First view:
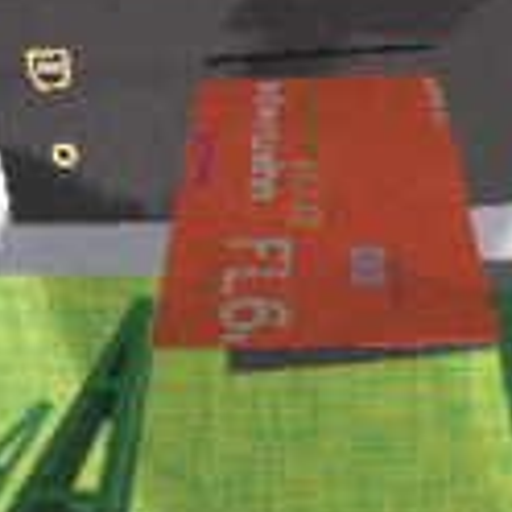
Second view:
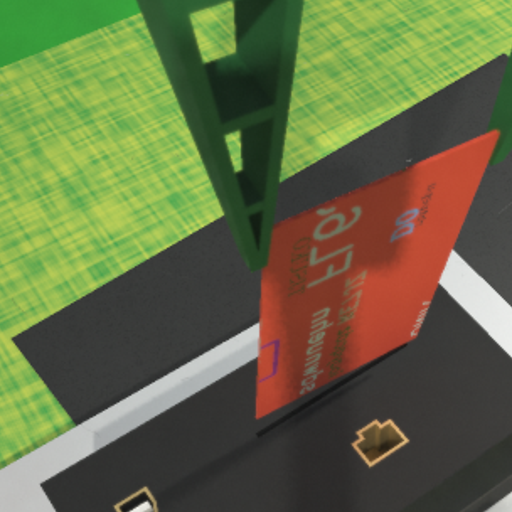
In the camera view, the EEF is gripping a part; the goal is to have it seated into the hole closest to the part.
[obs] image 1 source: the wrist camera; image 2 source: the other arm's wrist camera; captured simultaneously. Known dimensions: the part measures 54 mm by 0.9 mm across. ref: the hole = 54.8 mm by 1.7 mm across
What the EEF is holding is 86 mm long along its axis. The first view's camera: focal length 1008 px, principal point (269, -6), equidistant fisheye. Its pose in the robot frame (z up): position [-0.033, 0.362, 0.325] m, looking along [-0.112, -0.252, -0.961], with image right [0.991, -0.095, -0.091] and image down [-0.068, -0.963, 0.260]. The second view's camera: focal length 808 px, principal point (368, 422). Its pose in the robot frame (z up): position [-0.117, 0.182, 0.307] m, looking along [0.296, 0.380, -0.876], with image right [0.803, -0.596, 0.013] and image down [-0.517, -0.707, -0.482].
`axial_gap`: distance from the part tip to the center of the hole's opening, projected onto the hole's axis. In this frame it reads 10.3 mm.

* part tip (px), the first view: (317, 79)
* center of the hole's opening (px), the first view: (318, 53)
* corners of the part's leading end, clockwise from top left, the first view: (204, 80), (430, 73), (429, 77), (204, 84)
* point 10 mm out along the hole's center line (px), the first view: (316, 67)
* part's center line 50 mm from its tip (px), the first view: (320, 210)
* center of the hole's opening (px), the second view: (334, 387)
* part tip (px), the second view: (338, 375)
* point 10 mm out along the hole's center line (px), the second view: (333, 369)
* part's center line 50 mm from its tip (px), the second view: (362, 280)
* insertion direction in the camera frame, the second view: [-0.01, 0.48, 0.88]
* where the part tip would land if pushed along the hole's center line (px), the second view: (339, 394)
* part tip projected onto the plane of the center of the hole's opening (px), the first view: (319, 64)
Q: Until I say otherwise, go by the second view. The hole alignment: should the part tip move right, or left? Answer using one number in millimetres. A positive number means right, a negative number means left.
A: -1.5
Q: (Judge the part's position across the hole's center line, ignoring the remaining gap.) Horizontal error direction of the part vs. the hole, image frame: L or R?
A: R
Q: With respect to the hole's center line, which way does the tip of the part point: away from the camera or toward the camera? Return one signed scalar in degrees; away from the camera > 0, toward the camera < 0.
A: 6.2
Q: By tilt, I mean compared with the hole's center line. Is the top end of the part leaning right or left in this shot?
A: Right.
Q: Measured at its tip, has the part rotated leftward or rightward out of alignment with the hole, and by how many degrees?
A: Leftward, 7.3°
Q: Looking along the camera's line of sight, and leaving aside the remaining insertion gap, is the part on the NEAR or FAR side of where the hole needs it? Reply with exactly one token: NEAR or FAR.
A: NEAR
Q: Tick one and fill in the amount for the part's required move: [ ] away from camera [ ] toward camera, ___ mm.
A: Away from camera, 2.2 mm
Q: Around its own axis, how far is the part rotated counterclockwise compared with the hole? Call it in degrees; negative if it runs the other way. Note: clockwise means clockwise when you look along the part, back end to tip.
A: -3.2
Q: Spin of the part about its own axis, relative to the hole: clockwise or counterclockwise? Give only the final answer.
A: clockwise
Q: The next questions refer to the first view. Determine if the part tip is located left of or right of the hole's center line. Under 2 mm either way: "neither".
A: neither
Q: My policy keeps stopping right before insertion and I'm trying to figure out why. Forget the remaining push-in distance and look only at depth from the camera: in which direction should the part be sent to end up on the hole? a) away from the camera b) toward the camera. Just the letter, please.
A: b
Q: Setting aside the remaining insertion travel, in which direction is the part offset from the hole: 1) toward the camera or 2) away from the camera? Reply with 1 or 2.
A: 2
